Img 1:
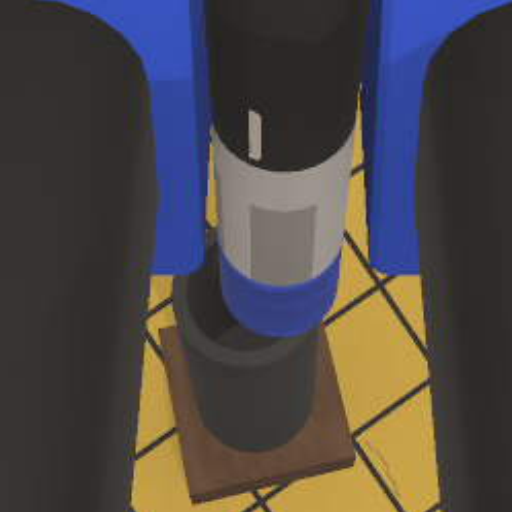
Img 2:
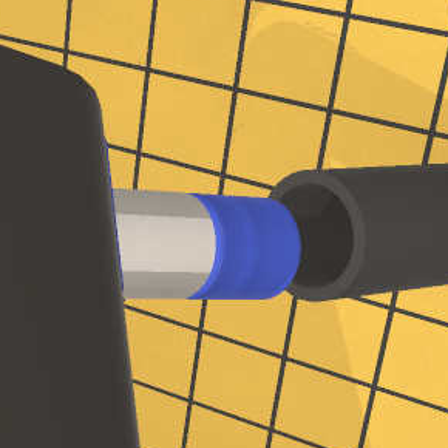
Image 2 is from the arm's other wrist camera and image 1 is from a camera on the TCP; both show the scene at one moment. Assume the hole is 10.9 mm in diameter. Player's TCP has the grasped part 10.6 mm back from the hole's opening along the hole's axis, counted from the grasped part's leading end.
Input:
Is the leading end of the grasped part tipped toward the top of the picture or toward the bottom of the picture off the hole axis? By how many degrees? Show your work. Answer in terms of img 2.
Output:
Leading end at x=269, y=248
10 mm back along its center line: x=190, y=246
If it were straight, that would be at x=193, y=256
The difference has a component of 10.2 px toward the top of the picture
At about 10.93 px/mm, that's 10.2 / 10.93 = 0.9 mm
Its tail end leans asin(0.9 / 10) = 5° that way, so its leading end points toward the bottom of the picture
Final answer: 5° down
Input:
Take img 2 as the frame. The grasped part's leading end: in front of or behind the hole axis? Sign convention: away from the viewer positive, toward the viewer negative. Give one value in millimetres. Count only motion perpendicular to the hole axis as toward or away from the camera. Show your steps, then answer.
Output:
Img 2: leading end at x=269, y=248, hole at x=309, y=235
Img 1: leading end at x=279, y=285, hole at x=246, y=291
Let g be the gap along the axis, d the offset away from img 2's camera, and s the offset downward in img 2
s ≈ 0.9 mm
In img 2 it looks 3.8 mm out along the axis: 0.65 g + 0.76 d = 3.8
In img 1 it looks 2.8 mm across the axis (right is positive): -0.83 d - 0.56 s = 2.8
Solving: g = 10.5 mm, d = -4.0 mm
Final answer: -4.0
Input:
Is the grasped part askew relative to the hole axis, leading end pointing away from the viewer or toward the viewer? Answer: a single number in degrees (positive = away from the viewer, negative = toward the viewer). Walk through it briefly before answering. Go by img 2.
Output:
Leading end at x=269, y=248
10 mm back along its center line: x=190, y=246
If it were straight, that would be at x=193, y=256
The difference has a component of 2.6 px away from the viewer
At about 7.81 px/mm, that's 2.6 / 7.81 = 0.3 mm
Its tail end leans asin(0.3 / 10) = 2° that way, so its leading end points toward the viewer
Final answer: -2
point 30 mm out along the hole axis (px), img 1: x=235, y=169
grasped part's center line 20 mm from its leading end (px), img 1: x=281, y=175
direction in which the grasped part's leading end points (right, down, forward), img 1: [-0.01, 0.56, 0.83]
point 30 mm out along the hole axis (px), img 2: x=84, y=255
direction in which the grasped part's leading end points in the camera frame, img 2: [0.86, 0.04, 0.50]
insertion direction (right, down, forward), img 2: [0.84, -0.05, 0.54]
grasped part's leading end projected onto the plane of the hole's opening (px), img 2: x=342, y=241
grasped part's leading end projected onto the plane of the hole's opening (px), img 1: x=279, y=320
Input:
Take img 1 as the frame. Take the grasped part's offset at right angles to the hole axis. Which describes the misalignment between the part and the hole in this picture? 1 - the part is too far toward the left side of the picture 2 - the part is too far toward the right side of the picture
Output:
2
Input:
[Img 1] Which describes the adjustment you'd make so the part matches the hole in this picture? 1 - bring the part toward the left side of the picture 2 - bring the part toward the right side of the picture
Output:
1
